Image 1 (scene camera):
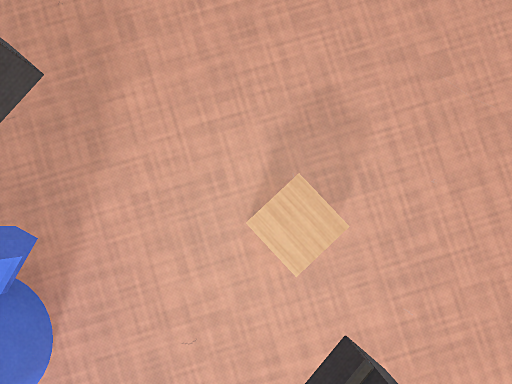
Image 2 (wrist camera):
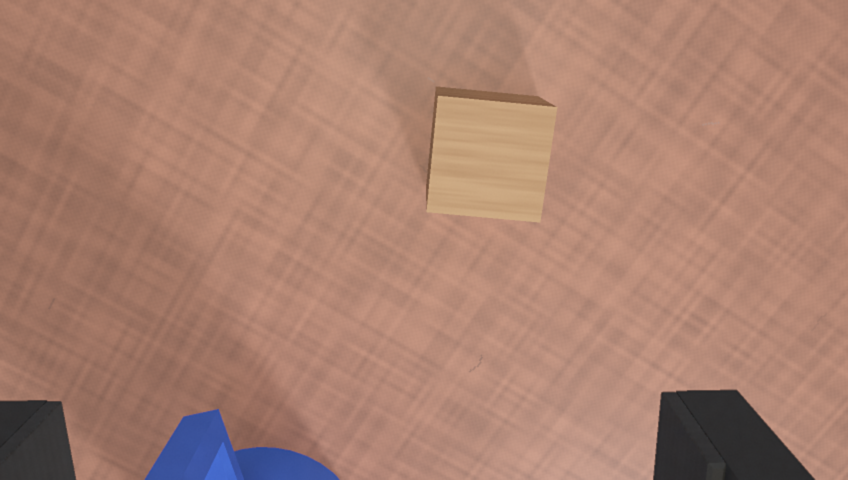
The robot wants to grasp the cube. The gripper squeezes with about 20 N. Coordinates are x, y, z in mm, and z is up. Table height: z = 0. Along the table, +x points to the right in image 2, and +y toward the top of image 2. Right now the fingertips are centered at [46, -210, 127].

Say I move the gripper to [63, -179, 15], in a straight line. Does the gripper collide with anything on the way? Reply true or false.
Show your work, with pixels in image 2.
Path of the gripper's tip: [364, 463] to [449, 144]
Height above the table: 127 mm to 15 mm
Nothing is in the way.
Answer: false

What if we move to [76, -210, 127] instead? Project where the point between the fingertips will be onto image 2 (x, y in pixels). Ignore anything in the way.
[559, 462]

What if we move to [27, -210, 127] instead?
[236, 463]

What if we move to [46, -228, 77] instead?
[383, 400]
